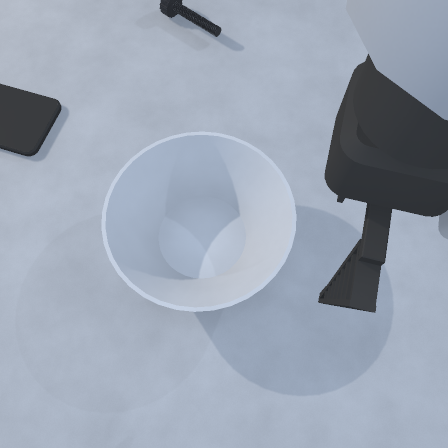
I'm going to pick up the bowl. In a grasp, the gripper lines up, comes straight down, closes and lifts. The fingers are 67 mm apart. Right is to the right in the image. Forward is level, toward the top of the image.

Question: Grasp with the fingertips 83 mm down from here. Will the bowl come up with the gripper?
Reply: No

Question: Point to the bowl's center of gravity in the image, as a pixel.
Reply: (201, 228)
